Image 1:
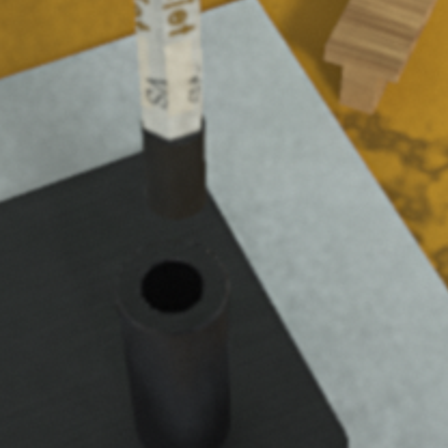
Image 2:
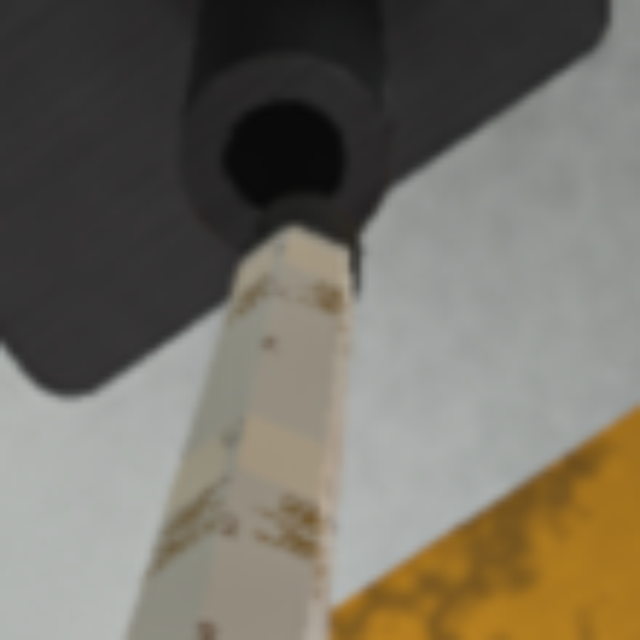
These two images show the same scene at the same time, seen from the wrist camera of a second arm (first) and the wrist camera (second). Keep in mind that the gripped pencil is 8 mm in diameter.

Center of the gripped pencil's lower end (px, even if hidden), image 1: [177, 203]
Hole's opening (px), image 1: [172, 285]
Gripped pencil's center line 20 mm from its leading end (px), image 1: [171, 84]
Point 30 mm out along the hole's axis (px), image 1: [161, 156]
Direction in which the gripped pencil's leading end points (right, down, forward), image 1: [-0.02, 0.67, 0.74]
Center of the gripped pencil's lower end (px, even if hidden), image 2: [305, 247]
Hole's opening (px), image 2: [285, 160]
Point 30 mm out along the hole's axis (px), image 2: [281, 290]
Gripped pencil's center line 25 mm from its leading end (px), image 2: [292, 314]
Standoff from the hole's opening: 21 mm
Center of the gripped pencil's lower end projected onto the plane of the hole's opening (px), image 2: [306, 161]
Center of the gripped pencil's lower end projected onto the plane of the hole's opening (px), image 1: [182, 288]
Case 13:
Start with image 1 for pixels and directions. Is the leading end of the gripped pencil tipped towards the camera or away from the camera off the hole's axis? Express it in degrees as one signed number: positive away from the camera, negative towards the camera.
-9
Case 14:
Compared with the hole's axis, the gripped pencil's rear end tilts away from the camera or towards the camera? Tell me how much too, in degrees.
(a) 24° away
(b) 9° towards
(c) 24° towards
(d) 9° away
d
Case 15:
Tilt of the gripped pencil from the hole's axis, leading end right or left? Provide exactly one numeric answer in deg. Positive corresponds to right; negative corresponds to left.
-1
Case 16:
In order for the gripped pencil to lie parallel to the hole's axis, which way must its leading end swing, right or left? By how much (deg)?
1° right
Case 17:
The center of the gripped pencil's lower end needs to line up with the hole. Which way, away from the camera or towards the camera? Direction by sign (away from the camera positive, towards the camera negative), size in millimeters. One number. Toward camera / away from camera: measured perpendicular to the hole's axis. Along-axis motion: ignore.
1
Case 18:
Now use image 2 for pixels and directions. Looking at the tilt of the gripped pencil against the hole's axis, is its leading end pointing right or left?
Right
